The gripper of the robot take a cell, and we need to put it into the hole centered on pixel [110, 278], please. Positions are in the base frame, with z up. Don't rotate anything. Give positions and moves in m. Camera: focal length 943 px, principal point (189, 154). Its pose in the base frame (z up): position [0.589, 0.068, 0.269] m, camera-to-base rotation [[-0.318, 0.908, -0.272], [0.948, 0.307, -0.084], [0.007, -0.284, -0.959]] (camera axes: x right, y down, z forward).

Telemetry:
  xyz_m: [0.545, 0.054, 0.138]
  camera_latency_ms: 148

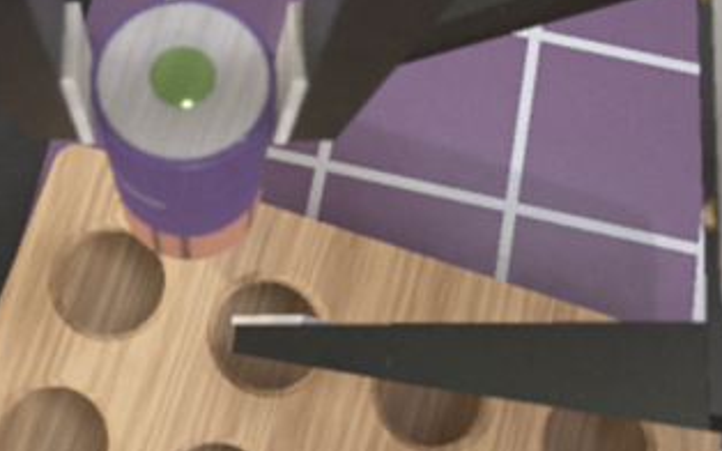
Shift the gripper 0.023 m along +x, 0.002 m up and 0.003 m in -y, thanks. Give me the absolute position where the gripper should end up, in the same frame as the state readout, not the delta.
[0.568, 0.051, 0.140]

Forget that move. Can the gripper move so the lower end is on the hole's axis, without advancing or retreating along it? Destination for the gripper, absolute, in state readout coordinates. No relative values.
[0.556, 0.037, 0.138]

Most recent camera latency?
148 ms
